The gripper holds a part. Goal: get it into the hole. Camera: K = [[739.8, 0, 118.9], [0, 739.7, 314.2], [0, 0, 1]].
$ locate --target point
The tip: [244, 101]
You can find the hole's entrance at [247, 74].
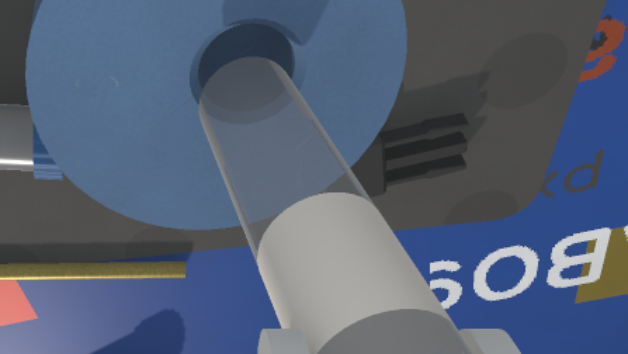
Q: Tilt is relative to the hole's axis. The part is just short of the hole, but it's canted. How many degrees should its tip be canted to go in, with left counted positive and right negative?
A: -7°
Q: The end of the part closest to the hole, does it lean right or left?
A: It leans left.
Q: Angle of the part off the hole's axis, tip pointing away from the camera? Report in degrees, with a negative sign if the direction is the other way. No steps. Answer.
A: 6
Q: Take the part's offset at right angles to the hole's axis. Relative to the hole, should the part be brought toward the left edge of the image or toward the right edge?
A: It should be brought toward the right edge.
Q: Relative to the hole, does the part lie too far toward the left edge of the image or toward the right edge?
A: It lies too far toward the left edge.
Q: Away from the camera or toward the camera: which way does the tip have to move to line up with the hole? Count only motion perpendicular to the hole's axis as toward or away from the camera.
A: Toward
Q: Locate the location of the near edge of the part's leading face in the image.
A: [235, 62]
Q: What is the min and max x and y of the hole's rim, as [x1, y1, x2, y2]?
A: [198, 28, 296, 116]
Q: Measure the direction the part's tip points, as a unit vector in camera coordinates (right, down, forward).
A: [-0.09, -0.64, 0.76]
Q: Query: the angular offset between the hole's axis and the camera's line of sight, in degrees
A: 31 degrees
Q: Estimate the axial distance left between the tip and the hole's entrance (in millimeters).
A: 6.6 mm
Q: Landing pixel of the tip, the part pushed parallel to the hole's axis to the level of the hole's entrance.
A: [241, 84]
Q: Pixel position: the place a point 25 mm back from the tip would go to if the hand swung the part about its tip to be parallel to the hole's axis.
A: [260, 175]
